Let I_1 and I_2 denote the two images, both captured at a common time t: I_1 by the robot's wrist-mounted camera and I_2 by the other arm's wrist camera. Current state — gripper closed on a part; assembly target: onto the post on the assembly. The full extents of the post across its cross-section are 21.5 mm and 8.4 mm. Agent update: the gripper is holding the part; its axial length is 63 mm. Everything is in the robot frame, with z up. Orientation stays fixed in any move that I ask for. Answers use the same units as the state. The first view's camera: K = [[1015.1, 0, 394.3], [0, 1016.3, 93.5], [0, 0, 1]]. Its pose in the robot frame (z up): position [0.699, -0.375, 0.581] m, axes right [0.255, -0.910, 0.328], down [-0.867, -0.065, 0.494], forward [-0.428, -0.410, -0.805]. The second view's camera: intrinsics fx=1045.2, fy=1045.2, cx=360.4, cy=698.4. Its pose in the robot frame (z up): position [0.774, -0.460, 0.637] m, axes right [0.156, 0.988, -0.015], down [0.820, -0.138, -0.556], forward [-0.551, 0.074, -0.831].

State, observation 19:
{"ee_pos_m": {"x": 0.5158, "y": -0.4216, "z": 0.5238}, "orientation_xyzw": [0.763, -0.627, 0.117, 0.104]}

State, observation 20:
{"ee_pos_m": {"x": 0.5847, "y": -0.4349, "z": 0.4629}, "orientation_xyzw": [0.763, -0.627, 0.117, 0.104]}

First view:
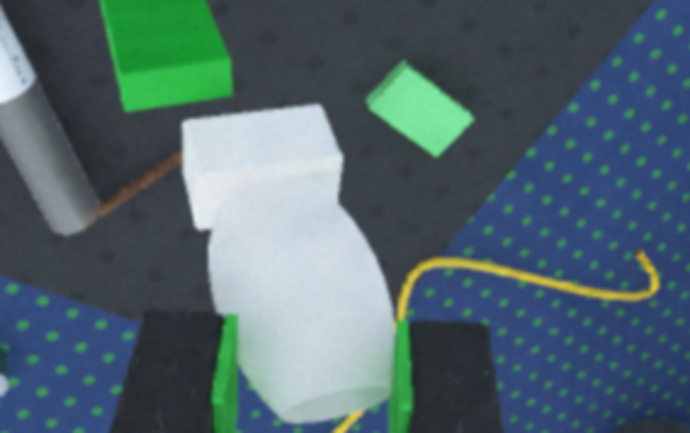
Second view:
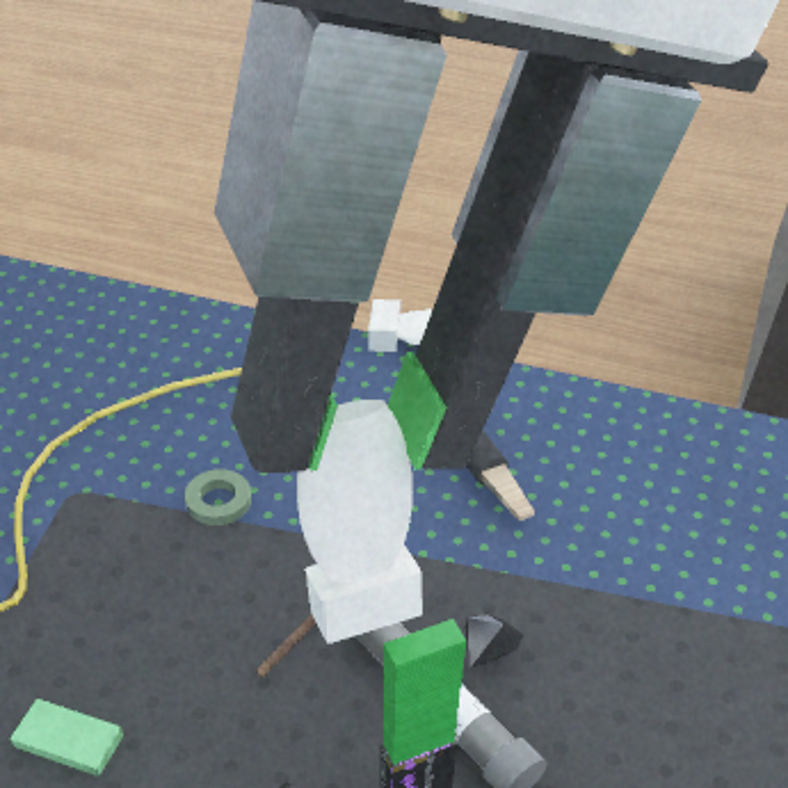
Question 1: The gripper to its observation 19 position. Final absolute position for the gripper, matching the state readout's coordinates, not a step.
{"x": 0.5158, "y": -0.4216, "z": 0.5238}
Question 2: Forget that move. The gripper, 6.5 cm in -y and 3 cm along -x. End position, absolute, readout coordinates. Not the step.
{"x": 0.5547, "y": -0.4999, "z": 0.4629}
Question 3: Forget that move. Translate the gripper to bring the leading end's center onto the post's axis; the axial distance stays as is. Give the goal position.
{"x": 0.5920, "y": -0.4196, "z": 0.4629}
